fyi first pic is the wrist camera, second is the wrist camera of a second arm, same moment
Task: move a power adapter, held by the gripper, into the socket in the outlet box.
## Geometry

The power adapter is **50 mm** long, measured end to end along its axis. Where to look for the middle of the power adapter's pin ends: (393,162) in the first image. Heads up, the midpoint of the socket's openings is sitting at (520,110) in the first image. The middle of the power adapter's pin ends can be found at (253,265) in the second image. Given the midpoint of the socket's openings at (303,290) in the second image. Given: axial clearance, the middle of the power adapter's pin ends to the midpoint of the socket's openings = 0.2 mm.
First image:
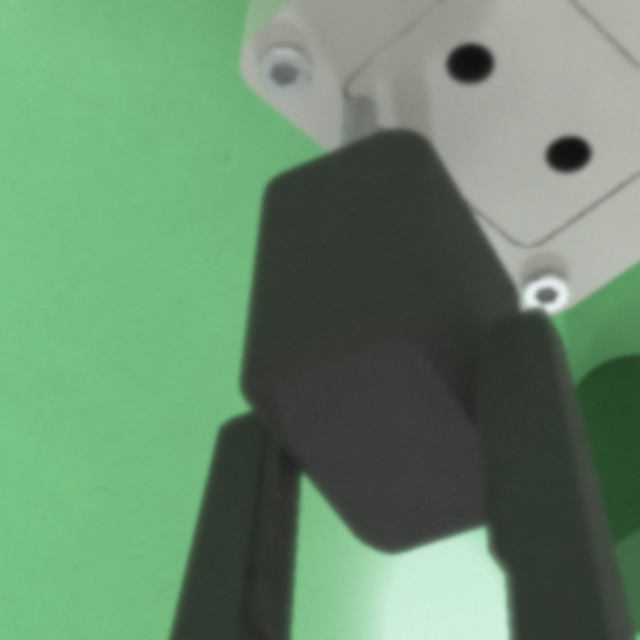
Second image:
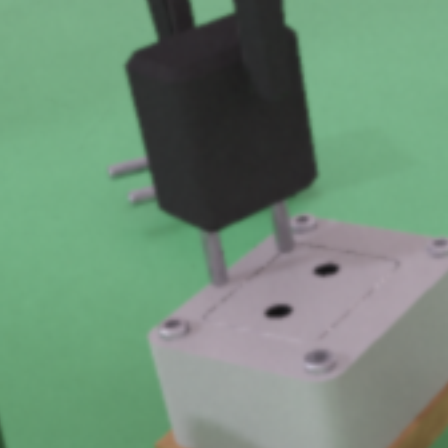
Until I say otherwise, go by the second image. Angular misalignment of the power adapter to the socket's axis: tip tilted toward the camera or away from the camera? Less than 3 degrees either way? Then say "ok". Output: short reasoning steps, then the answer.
Tip at (253,265)
50 mm back along its center line: (209,39)
If it were straight, that would be at (209,39)
The difference has a component of 0.0 px toward the camera
At about 1.62 px/mm, that's 0.0 / 1.62 = 0.0 mm
Its tail end leans asin(0.0 / 50) = 0° that way
So: ok
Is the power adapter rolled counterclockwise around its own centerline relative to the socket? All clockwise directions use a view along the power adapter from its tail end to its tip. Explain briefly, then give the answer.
Across its tip, its midline runs from (212,286) to (293,245)
Matched to the socket, that would run from (223,290) to (282,242)
So it's rolled about 17° clockwise
So: no
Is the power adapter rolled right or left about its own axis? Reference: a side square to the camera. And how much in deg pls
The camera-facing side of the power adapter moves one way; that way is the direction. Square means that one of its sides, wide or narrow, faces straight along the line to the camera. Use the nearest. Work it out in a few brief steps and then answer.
Across its tip, its midline runs from (212,286) to (293,245)
Square to the camera, that would run from (202,275) to (304,256)
So it's rolled about 33° right
So: right, 33 degrees
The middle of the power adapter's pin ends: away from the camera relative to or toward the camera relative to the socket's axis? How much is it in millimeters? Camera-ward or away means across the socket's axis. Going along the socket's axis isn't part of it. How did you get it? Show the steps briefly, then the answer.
The second image: tip at (253,265), socket at (303,290)
The first image: tip at (393,162), socket at (520,110)
Let g be the gap along the axis, d the offset away from the second image's camera, and s the offset to the right in the second image
s ≈ -9.8 mm
In the second image it looks 7.1 mm out along the axis: 0.88 g + 0.47 d + 0.01 s = 7.1
In the first image it looks -17.1 mm across the axis (right is positive): -0.96 d + 0.29 s = -17.1
Solving: g = 0.2 mm, d = 14.9 mm
So: away, 14.9 mm
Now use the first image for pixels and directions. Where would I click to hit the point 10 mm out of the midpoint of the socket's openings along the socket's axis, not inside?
(527,156)
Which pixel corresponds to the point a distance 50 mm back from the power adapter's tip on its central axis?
(395,453)
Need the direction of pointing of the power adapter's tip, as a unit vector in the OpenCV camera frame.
[0.00, -0.60, 0.80]
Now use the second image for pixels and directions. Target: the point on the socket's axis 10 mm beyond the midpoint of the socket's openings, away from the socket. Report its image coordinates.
(295,248)
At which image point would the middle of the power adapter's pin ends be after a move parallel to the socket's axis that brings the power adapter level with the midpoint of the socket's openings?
(253,266)
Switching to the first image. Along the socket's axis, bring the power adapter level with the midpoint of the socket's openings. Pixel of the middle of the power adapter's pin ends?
(393,161)
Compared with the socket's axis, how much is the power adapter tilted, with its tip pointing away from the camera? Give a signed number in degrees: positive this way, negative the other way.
0
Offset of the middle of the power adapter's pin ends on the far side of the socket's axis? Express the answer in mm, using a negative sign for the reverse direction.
6.5
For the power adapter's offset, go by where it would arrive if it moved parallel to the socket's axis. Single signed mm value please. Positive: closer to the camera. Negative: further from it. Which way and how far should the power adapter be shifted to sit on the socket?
6.5
